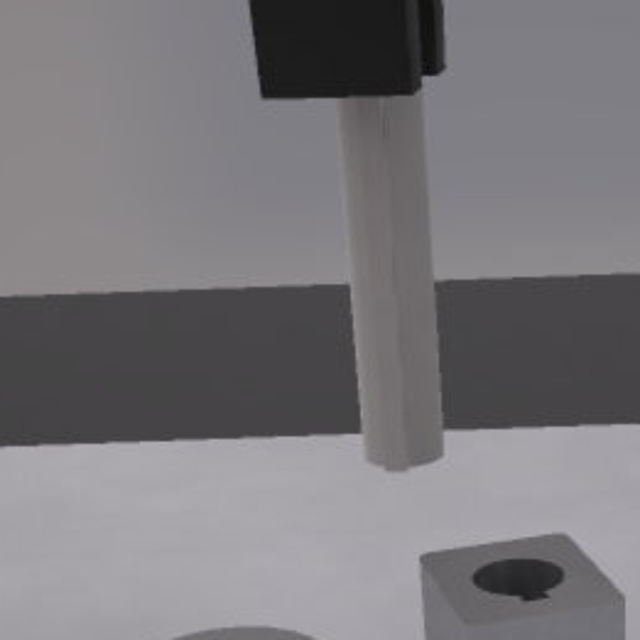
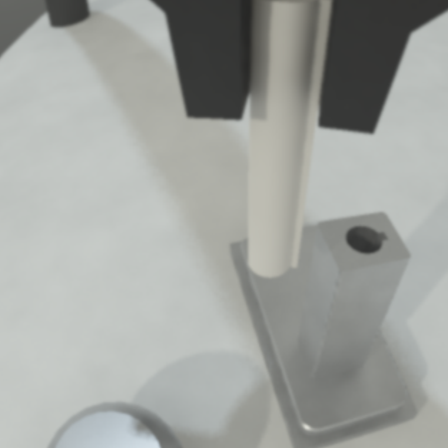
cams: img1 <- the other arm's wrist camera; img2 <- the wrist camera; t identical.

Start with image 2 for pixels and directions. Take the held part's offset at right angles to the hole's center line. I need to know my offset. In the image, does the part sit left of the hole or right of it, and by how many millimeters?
Left of it, 22 mm
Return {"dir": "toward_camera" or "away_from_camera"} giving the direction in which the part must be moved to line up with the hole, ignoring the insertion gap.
{"dir": "away_from_camera"}
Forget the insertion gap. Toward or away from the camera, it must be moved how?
Away from the camera
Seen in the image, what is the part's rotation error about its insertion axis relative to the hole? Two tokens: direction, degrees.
clockwise 21.7
